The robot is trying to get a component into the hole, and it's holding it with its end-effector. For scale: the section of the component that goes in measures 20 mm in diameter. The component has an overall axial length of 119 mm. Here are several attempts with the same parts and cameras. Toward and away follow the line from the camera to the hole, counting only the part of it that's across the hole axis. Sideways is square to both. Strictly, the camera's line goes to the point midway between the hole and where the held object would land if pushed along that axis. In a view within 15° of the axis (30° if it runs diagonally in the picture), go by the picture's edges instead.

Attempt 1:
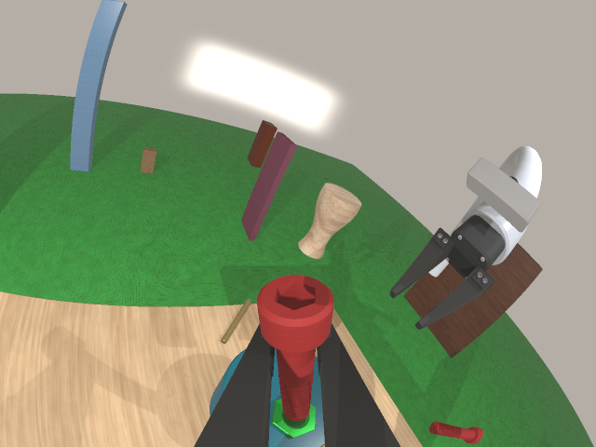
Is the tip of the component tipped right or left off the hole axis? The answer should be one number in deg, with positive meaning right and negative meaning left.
24
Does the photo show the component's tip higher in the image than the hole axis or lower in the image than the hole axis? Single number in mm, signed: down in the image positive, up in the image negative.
0
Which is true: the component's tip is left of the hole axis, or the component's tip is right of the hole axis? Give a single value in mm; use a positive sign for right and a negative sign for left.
-6
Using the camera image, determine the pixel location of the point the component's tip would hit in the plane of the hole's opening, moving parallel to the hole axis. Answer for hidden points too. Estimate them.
[288, 414]
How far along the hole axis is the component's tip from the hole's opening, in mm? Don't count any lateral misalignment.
14 mm

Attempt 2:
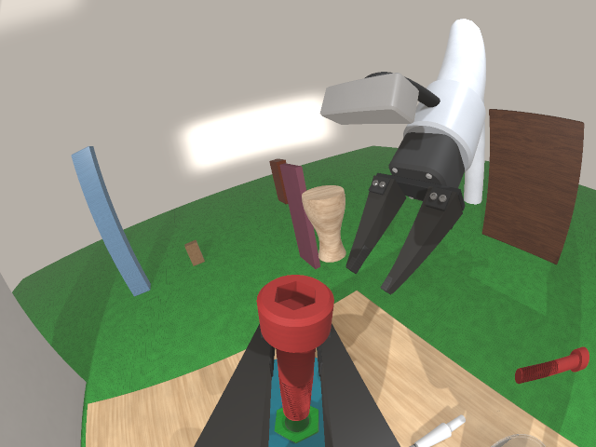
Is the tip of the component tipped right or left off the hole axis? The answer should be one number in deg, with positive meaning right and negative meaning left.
-10
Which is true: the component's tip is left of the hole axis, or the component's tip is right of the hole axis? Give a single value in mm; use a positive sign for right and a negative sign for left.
4
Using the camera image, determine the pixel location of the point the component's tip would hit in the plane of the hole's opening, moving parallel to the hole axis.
[302, 419]
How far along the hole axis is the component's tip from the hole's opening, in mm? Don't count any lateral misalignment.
24 mm

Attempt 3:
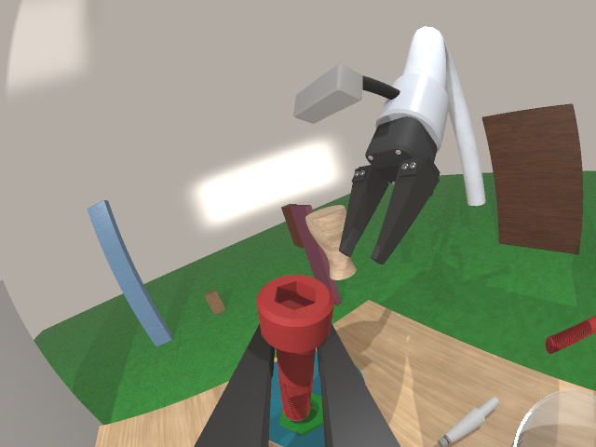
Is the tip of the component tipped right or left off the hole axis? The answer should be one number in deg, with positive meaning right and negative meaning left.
-12
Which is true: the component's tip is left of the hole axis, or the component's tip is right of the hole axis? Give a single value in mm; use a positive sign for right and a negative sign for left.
-4
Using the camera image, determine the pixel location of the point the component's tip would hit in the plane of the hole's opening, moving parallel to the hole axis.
[298, 412]
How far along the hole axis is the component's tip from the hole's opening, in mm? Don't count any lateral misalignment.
4 mm

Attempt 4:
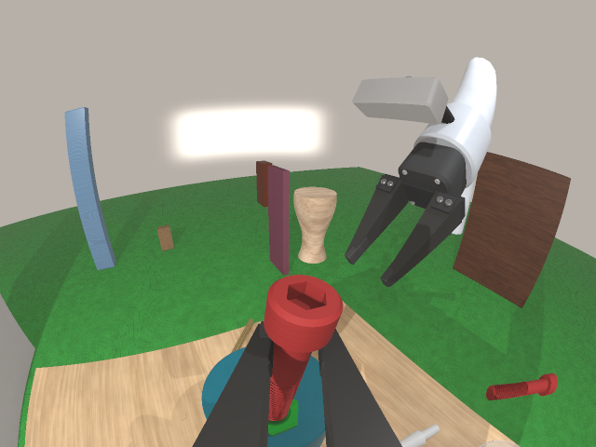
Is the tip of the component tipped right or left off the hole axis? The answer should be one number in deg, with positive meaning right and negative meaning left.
-9
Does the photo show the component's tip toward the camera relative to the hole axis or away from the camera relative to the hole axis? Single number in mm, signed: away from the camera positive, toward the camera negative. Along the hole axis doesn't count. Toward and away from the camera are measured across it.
0
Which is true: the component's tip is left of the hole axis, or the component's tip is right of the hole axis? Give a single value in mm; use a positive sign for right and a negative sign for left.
0
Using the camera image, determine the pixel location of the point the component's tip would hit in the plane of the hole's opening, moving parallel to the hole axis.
[274, 411]
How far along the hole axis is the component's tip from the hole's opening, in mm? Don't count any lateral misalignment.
3 mm

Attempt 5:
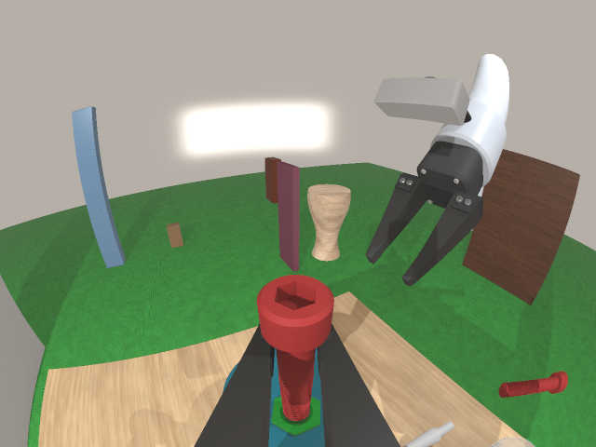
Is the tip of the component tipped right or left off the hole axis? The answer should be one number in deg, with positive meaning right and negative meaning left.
0
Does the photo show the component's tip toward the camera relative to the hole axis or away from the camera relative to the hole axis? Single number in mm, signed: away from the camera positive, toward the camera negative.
0
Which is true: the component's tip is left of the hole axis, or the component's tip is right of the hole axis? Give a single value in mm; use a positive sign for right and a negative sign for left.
0
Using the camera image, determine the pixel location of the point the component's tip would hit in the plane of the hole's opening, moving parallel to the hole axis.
[296, 411]
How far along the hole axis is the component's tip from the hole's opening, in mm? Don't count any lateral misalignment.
3 mm

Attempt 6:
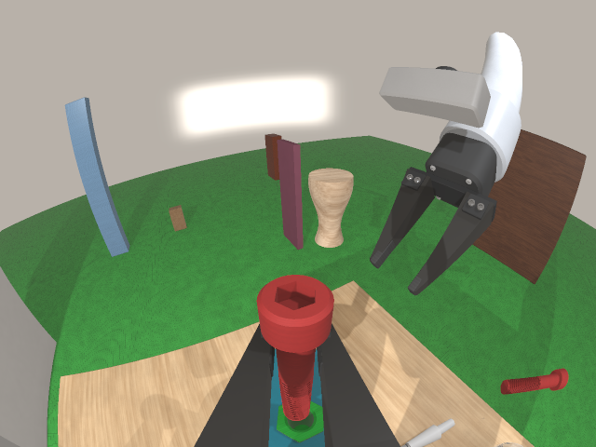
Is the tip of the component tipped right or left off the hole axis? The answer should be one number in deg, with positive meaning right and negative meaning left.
-2
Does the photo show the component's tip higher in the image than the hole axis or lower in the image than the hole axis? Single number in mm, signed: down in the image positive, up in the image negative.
-4
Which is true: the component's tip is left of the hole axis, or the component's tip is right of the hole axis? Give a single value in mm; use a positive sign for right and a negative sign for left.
-3
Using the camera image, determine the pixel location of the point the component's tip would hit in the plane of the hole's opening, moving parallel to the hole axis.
[296, 413]
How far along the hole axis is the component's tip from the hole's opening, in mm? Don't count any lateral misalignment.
Can't tell exactly from nearly end-on: probably 0 to 17 mm. A look from the side would settle it.
